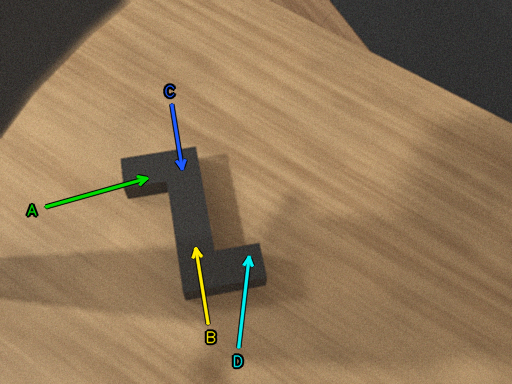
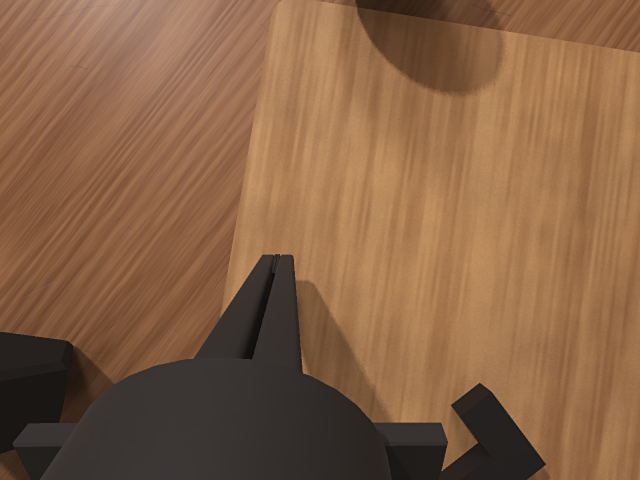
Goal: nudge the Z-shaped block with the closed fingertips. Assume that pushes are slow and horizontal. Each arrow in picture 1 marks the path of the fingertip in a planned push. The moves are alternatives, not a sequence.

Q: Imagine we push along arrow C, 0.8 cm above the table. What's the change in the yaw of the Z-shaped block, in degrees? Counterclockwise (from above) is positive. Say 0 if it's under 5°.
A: 0

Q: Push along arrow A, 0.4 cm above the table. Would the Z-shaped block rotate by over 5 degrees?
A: Yes
